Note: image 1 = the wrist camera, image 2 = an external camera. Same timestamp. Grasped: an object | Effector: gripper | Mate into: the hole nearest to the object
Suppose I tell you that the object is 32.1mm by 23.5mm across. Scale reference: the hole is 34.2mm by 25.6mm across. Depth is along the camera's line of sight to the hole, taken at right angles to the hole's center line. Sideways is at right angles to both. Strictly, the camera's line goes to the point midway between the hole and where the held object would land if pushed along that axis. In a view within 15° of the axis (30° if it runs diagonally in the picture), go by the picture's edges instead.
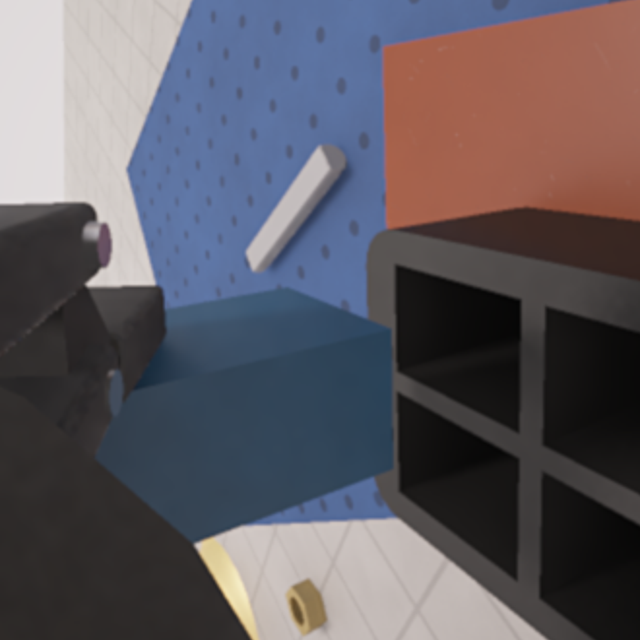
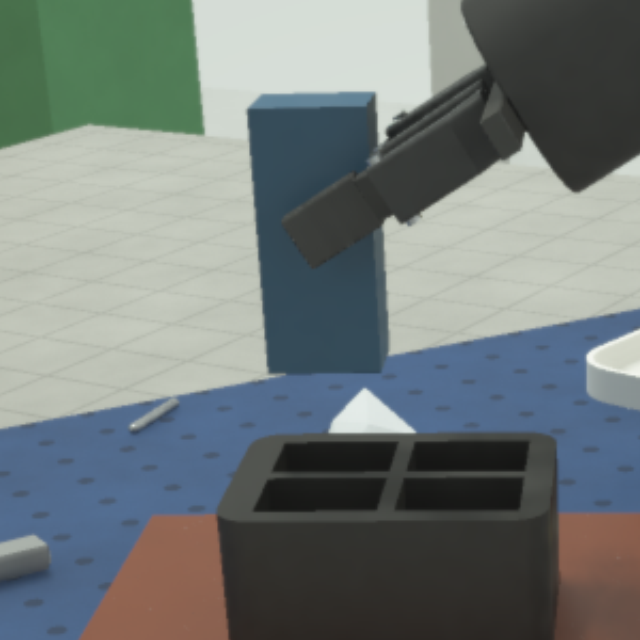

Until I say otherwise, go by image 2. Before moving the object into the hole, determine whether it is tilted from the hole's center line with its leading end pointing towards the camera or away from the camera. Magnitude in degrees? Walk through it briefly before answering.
If it were straight, the object would be seen about 73° from end-on
It's seen about 74° from end-on
Its tail end leans 74 - 73 = 1° away from the camera, so its leading end points towards the camera
Answer: towards, 1 degree
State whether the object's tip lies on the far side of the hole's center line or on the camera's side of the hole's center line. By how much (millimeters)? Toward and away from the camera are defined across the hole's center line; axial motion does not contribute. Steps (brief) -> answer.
Image 2: leading end at (329, 362), hole at (336, 456)
Image 1: leading end at (335, 367), hole at (450, 340)
Let g be the gap along the axis, d the offset away from image 2's camera, and s the offset to the right in image 2
s ≈ 0.1 mm
In image 2 it looks 27.0 mm out along the axis: 0.94 g + 0.34 d = 27.0
In image 1 it looks -1.0 mm across the axis (down is positive): -0.95 d + 0.32 s = -1.0
Solving: g = 28.3 mm, d = 1.1 mm
Answer: far side, 1.1 mm
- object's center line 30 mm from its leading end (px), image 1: (179, 408)
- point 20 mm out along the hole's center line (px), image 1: (372, 363)
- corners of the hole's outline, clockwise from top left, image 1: (394, 263), (521, 299), (519, 434), (396, 371)
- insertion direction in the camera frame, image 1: [0.87, -0.12, 0.47]
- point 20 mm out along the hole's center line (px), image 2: (331, 391)
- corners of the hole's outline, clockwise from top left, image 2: (285, 442), (399, 441), (389, 471), (270, 472)
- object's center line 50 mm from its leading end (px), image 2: (318, 185)
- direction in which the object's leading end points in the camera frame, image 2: [0.03, 0.91, 0.42]
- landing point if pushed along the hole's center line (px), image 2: (336, 455)
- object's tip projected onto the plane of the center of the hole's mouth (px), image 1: (450, 334)
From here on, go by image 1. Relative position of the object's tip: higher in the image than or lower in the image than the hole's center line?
higher
